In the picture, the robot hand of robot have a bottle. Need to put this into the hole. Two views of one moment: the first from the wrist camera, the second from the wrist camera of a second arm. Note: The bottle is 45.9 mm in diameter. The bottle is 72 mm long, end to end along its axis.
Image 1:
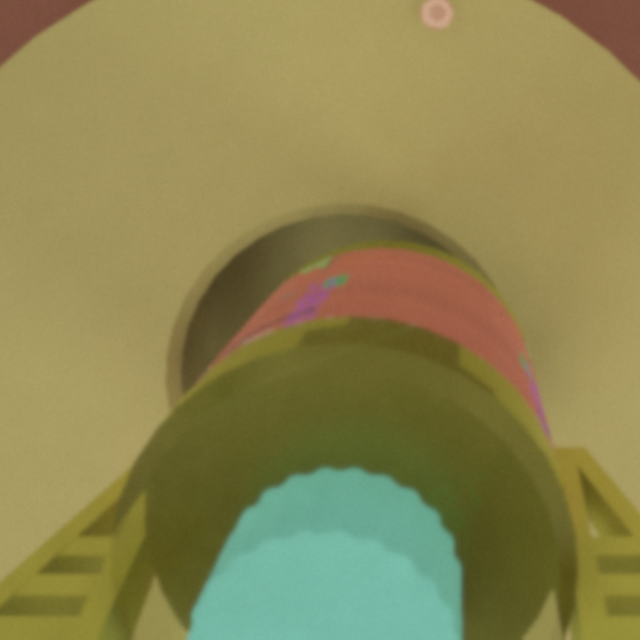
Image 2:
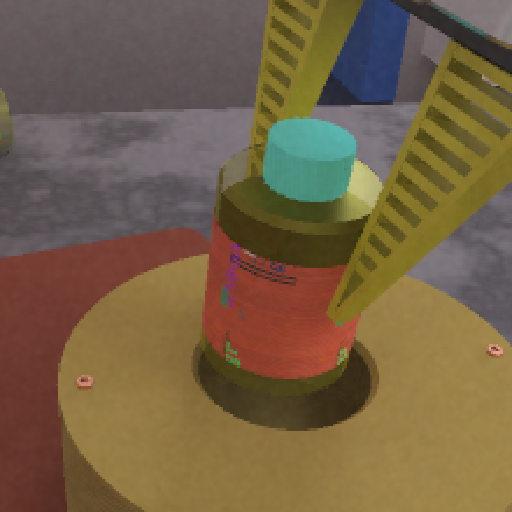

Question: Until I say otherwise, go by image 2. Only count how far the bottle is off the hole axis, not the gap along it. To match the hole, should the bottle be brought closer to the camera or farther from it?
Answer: Closer
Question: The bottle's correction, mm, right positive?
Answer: 4.1 mm
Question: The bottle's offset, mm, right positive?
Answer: -4.1 mm
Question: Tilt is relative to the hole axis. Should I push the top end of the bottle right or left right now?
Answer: Left
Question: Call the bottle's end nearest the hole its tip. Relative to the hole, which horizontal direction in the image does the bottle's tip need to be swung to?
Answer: Right
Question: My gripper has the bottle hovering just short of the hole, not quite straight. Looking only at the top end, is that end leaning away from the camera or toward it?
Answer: Toward the camera.
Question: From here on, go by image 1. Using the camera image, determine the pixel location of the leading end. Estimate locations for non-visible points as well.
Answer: [388, 378]
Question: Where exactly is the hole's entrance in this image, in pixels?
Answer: [345, 377]
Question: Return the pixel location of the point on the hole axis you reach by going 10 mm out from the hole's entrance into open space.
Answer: [343, 398]
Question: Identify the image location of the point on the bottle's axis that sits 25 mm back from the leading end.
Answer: [374, 438]
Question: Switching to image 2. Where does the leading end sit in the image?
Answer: [273, 347]
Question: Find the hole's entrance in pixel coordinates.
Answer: [285, 365]
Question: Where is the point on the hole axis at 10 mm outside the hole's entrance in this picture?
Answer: [288, 339]
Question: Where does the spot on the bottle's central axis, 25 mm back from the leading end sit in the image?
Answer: [285, 283]
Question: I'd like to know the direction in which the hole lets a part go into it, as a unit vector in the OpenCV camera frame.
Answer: [-0.07, 0.83, 0.55]
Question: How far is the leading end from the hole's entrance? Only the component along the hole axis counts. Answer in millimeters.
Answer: 2.2 mm
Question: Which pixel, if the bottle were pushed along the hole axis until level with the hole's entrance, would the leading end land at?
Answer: [273, 353]
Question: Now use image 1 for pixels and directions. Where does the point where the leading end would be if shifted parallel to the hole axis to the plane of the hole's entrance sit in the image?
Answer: [388, 373]
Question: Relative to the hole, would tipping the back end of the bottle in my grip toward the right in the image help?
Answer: Yes
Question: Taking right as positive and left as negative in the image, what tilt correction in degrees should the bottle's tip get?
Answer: -5.5°
